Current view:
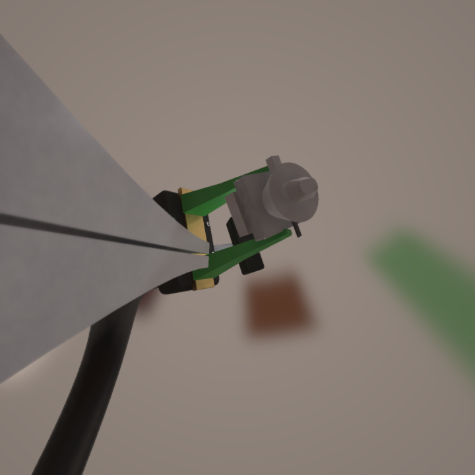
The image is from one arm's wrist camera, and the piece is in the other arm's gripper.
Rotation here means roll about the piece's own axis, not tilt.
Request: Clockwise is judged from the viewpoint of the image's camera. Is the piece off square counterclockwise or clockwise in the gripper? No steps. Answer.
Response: Counterclockwise
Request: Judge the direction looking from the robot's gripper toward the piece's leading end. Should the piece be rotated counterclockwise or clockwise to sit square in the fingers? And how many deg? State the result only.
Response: Counterclockwise, 16 deg
